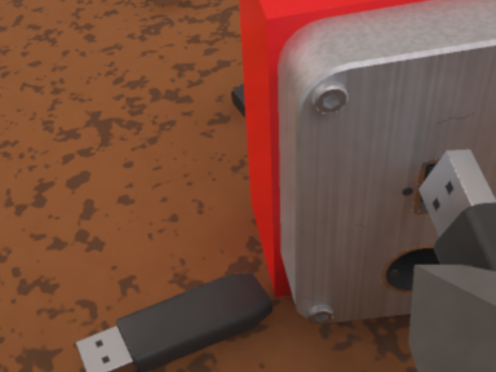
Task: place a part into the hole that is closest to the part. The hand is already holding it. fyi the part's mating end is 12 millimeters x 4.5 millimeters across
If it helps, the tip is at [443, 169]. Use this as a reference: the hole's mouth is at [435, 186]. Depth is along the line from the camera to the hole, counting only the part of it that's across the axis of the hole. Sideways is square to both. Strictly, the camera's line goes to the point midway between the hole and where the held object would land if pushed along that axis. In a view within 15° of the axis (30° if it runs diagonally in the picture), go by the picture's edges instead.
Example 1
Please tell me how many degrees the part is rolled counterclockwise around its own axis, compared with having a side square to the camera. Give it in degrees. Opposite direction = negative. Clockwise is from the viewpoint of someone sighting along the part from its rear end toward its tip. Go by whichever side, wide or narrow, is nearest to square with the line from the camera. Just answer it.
-35.7
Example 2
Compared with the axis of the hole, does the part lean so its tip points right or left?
right
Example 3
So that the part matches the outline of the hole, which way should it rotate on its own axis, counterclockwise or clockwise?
counterclockwise
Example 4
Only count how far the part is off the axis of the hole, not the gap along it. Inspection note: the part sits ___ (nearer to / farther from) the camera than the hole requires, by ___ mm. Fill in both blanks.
Nearer to, 8 mm
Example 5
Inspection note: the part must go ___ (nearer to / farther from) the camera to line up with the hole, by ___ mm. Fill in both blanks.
Farther from, 8 mm
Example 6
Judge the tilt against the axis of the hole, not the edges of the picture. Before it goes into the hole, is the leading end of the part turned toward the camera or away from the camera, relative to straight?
toward
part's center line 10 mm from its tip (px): [464, 215]
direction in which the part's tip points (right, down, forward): [-0.08, -0.82, 0.56]
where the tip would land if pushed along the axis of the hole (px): [434, 154]
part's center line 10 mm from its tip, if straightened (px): [465, 207]
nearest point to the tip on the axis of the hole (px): [444, 201]
